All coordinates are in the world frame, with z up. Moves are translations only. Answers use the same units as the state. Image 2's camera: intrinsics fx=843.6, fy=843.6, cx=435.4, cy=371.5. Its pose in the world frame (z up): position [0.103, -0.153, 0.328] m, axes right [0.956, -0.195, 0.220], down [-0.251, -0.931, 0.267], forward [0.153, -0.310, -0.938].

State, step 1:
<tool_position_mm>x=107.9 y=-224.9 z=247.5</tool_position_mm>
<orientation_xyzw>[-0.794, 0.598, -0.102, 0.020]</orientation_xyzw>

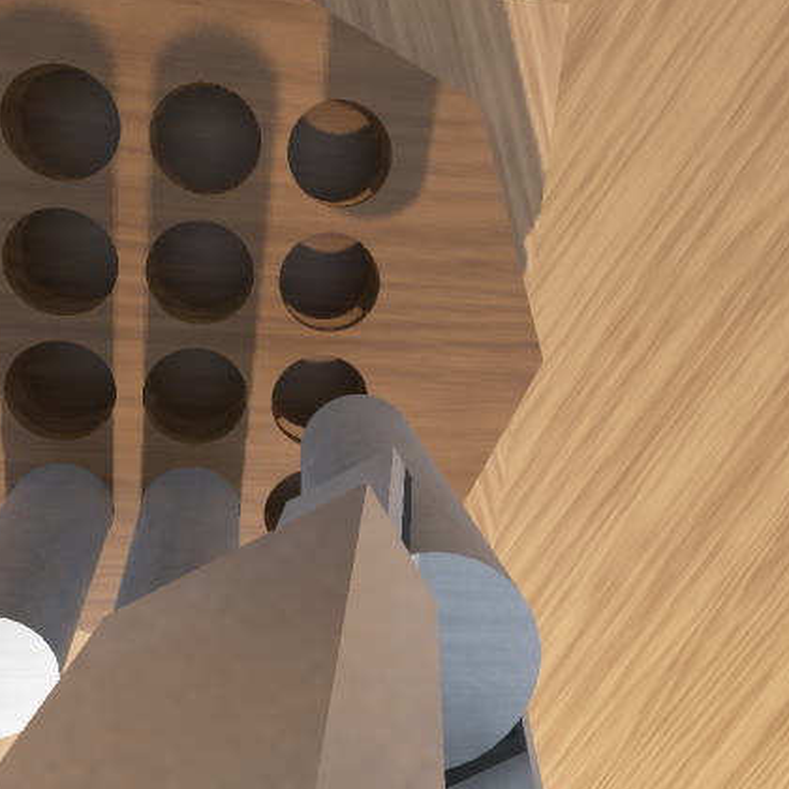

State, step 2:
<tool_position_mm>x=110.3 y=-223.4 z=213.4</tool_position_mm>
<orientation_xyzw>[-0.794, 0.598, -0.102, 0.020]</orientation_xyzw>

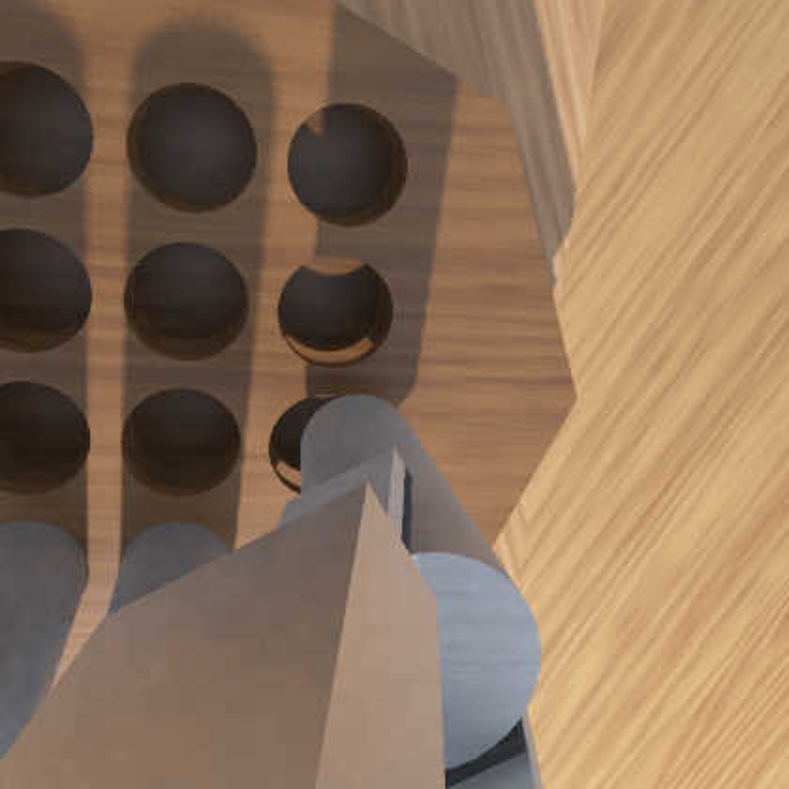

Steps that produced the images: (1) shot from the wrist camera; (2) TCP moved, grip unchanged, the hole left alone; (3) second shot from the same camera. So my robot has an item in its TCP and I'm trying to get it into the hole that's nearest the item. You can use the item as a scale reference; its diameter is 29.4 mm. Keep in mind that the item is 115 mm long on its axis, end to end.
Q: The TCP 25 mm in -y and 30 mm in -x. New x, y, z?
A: x=80.3 y=-248.4 z=213.4
